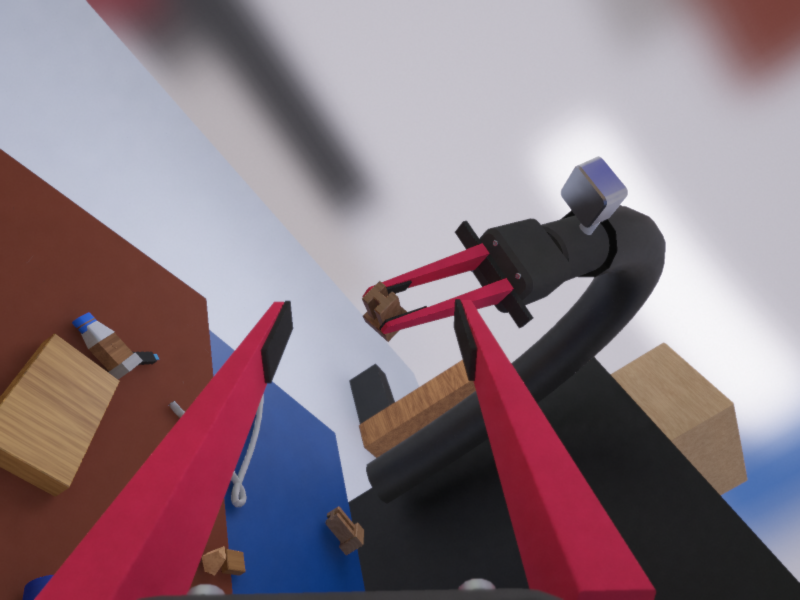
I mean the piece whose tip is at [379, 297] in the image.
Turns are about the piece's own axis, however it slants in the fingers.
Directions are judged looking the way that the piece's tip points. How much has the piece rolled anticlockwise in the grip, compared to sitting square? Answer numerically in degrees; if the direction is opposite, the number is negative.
-18
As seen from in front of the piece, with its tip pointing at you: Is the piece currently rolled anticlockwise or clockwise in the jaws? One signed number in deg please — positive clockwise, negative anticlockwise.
-18
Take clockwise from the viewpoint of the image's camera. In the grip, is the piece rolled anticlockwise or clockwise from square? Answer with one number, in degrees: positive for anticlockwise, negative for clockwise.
18
